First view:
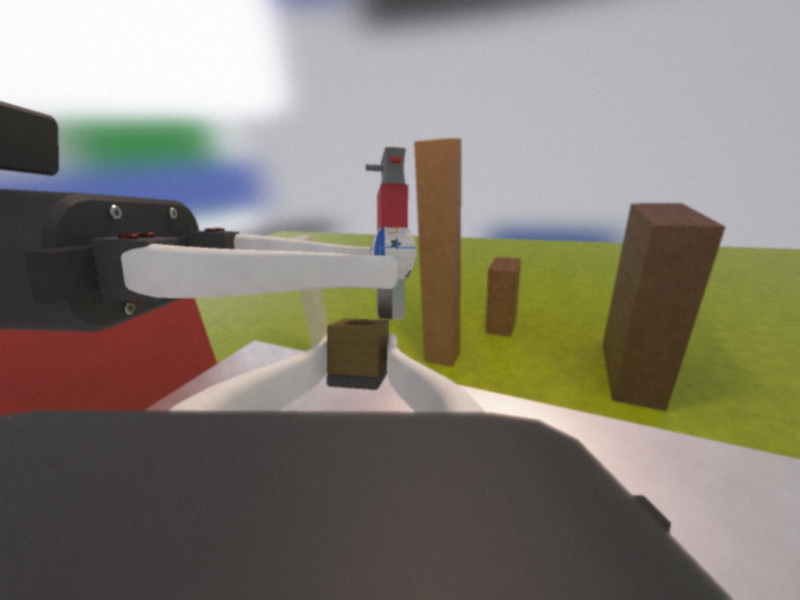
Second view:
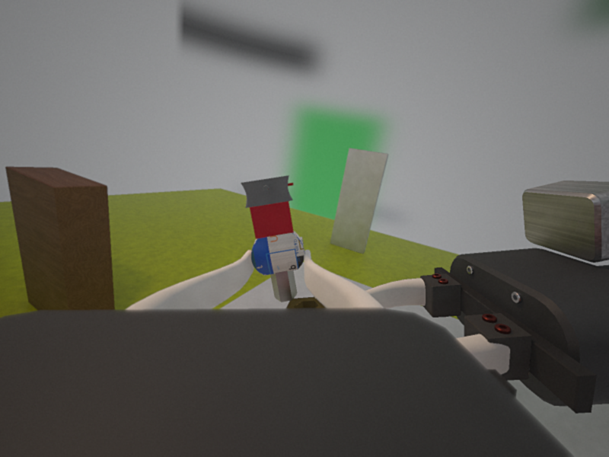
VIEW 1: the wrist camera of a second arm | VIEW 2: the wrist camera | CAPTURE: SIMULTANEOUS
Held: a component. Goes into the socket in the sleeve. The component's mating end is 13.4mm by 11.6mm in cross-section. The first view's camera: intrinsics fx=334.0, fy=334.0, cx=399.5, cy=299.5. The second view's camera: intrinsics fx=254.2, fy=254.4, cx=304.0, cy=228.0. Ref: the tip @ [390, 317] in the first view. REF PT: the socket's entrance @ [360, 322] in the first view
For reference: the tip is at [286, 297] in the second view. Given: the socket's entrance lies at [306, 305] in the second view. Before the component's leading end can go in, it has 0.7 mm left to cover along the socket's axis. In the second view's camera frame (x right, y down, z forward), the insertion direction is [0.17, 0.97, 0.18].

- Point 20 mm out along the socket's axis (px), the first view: [360, 273]
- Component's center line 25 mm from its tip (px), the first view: [391, 261]
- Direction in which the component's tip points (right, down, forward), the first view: [-0.01, 1.00, 0.10]
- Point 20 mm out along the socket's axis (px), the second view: [299, 270]
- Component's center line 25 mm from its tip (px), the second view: [279, 256]
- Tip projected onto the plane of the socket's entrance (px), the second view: [286, 298]
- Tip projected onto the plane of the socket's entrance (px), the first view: [390, 319]
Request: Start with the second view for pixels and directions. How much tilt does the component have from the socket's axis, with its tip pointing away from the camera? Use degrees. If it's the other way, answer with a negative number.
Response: 0.8
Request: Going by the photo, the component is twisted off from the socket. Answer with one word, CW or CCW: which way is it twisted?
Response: CCW
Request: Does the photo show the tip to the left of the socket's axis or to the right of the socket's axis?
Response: Left
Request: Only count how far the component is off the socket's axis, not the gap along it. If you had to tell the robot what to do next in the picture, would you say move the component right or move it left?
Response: I'd say move it right.
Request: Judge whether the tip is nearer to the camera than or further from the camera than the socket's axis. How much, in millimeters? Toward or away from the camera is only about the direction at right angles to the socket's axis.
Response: Further, 14.0 mm
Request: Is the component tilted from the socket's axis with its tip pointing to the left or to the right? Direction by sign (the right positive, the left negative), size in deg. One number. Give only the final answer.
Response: -0.9
